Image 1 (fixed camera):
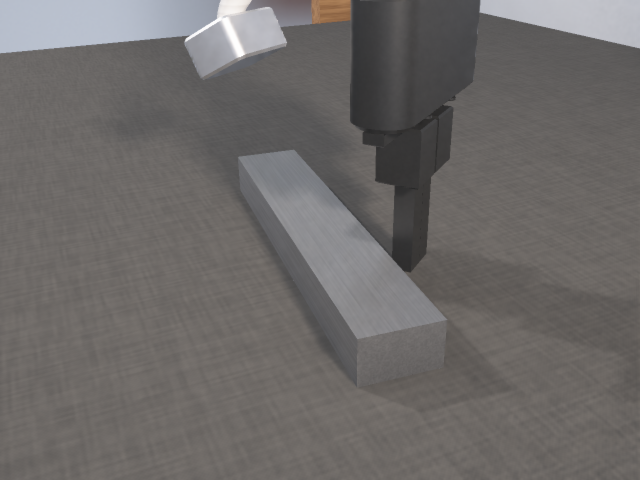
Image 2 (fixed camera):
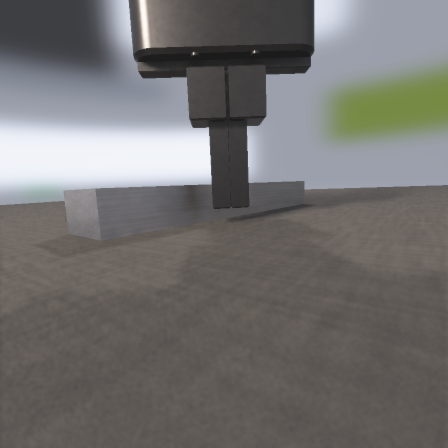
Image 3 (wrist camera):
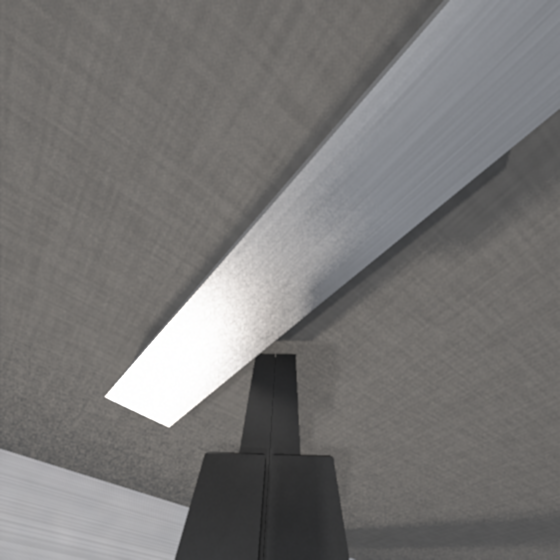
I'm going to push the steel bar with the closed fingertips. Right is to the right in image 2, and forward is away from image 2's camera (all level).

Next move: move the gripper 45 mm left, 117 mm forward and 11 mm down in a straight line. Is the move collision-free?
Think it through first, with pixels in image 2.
Path of the gripper's tip: [230, 207] to [187, 211]
Height above the table: 10 mm to -2 mm
After 9 mm, a finger hits the steel bar at [208, 184].
Answer: No.
